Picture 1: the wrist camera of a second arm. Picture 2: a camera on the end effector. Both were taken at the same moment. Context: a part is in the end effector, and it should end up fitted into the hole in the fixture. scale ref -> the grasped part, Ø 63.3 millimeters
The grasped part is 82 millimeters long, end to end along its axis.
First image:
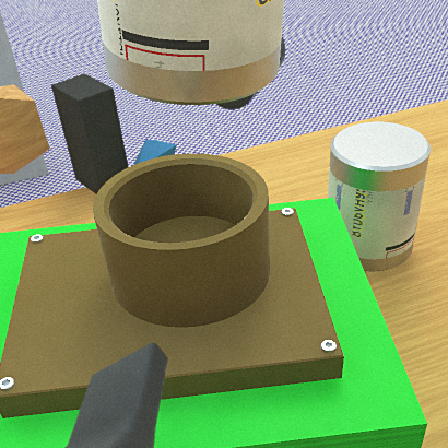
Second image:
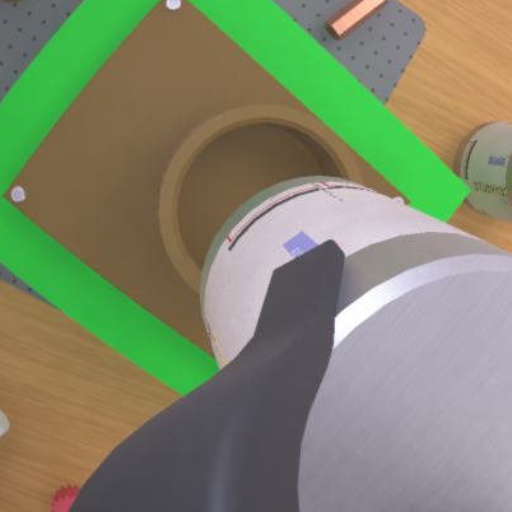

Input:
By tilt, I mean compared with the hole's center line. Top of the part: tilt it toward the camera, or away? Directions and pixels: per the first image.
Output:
Away
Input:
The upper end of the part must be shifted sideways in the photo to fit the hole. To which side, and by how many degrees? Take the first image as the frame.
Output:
Left, 4°
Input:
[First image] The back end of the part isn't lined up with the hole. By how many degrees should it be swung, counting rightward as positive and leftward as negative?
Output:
-4°
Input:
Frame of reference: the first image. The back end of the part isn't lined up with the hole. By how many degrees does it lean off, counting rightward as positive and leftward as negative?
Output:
+4°
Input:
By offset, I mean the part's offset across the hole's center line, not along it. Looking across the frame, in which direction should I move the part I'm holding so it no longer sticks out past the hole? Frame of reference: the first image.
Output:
To the left.
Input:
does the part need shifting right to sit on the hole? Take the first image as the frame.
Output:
no
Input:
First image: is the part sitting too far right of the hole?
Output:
yes
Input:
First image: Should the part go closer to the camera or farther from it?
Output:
Farther
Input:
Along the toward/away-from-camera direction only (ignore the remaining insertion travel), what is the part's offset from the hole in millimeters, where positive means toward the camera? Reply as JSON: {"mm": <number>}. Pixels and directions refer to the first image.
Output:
{"mm": 8.4}
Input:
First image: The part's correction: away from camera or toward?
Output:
Away from the camera.
